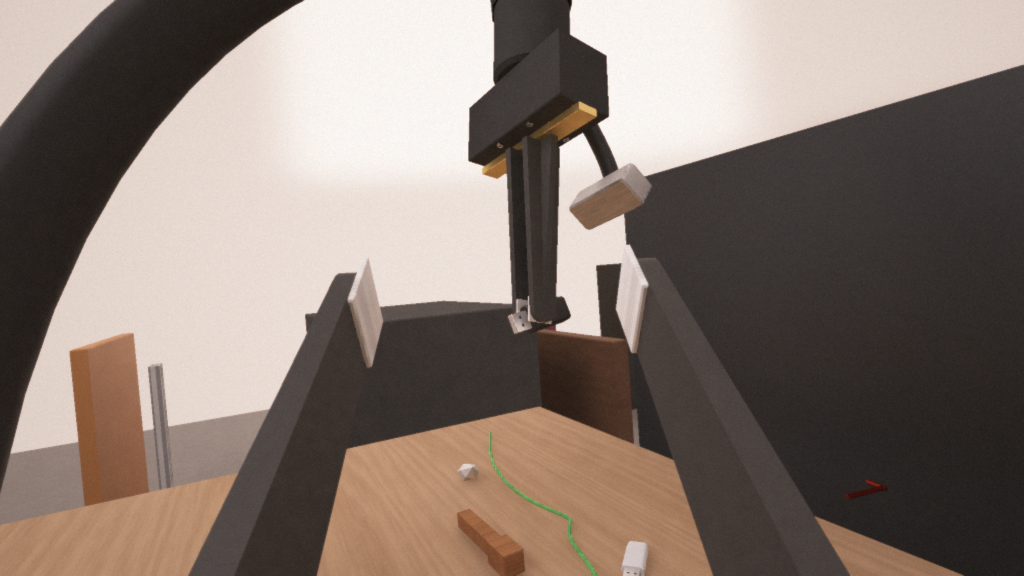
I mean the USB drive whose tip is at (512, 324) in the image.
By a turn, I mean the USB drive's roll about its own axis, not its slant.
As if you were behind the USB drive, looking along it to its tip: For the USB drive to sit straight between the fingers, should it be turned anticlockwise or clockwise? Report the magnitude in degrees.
8° anticlockwise

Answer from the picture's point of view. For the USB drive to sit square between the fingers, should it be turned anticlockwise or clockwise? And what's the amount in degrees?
8° clockwise
